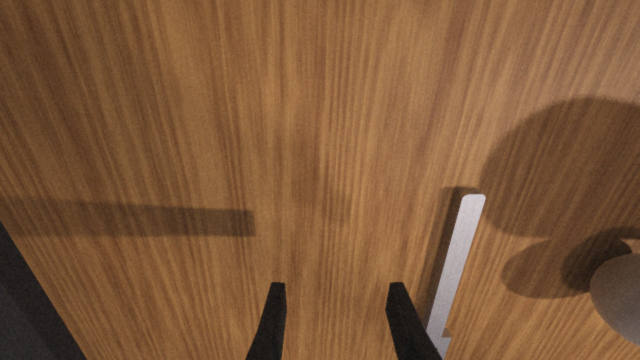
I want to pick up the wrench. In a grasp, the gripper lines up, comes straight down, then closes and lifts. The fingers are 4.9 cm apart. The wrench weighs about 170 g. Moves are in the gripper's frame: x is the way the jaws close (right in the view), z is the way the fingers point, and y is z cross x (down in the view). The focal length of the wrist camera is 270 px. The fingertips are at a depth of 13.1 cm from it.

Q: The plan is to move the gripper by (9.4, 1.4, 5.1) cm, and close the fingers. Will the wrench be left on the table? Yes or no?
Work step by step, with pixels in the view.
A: Open fingertips: (433, 247) and (504, 247)
Their height above the table: 0.4 cm
Way in: clear.
The fingers overlap it by 0.4 cm from their tips.
Width at the pads: 1.4 cm
Once gripped, the pads press on it head-on.
Weight: about 170 g
Center of mass: (441, 296), 4.8 cm horizontally from the middle of where it's gripped
The pads can hold that.
Answer: No
